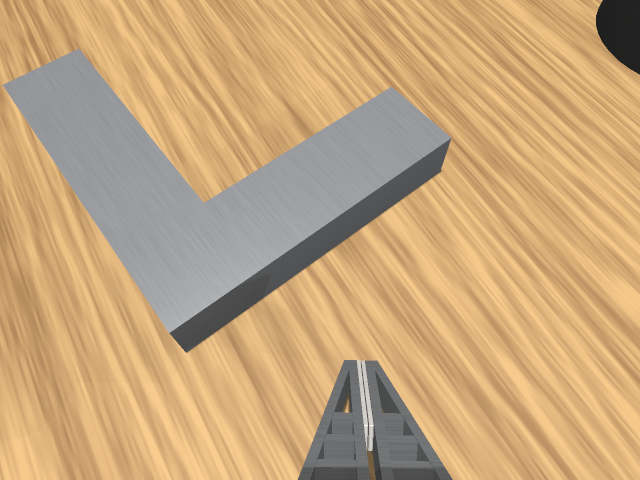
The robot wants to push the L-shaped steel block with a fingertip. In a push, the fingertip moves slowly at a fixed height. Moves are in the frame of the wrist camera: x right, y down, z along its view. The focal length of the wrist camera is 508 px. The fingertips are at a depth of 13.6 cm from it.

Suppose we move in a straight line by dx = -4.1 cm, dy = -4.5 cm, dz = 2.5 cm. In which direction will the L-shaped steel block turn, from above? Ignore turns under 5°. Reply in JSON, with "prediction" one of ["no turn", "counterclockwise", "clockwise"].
{"prediction": "no turn"}
